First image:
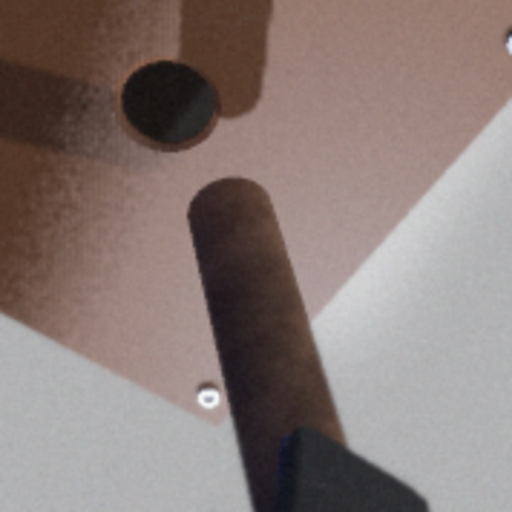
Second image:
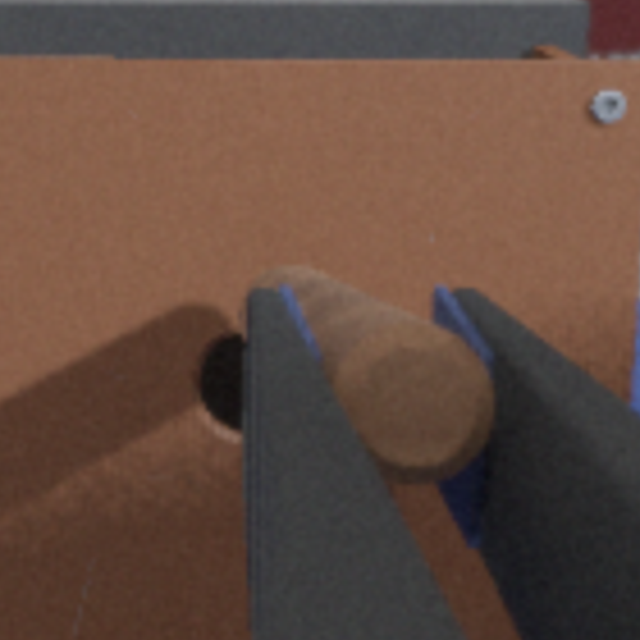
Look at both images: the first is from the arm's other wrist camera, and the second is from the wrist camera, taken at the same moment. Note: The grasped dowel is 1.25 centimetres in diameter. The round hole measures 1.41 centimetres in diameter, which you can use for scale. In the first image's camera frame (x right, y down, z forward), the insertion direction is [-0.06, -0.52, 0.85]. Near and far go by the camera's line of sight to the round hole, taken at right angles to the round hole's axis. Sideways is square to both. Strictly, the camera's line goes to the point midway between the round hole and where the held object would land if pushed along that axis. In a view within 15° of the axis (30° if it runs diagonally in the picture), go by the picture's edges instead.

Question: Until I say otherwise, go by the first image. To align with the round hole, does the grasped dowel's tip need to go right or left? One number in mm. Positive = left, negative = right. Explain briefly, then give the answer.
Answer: Tip at (228, 205), round hole at (167, 105)
Gap along the axis ≈ 14.0 mm
Pushed straight in, it lands at (231, 160)
Its miss has a component of 70.0 px right
Scale that way ≈ 6.56 px/mm
Offset = 70.0 / 6.56 = 10.7 mm
=> 10.7

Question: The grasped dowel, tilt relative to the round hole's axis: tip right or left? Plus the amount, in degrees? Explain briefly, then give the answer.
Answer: Tip at (228, 205)
30 mm back along its center line: (264, 340)
If it were straight, that would be at (220, 326)
The difference has a component of 45.5 px right
At about 7.87 px/mm, that's 45.5 / 7.87 = 5.8 mm
Its back end leans asin(5.8 / 30) = 11° that way, so its tip points left
=> Left, 11 degrees

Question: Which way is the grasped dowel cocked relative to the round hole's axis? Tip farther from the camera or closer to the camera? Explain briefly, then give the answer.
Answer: Tip at (228, 205)
30 mm back along its center line: (264, 340)
If it were straight, that would be at (220, 326)
The difference has a component of 11.7 px farther from the camera
At about 6.35 px/mm, that's 11.7 / 6.35 = 1.8 mm
Its back end leans asin(1.8 / 30) = 3° that way, so its tip points closer to the camera
=> Closer

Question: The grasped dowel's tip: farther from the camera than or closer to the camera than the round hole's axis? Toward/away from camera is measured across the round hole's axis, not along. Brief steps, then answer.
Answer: The first image: tip at (228, 205), round hole at (167, 105)
The second image: tip at (289, 315), round hole at (254, 385)
Let g be the gap along the axis, d the offset away from the first image's camera, and s the offset to the right in the first image
s ≈ 10.7 mm
In the first image it looks 12.9 mm out along the axis: 0.45 g + 0.89 d - 0.05 s = 12.9
In the second image it looks 7.0 mm across the axis (right is positive): 1.0 d - 0.1 s = 7.0
Solving: g = 13.9 mm, d = 8.1 mm
=> Farther
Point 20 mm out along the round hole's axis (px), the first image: (156, 169)
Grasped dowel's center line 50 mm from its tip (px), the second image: (347, 357)
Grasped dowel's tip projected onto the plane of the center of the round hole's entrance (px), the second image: (273, 285)
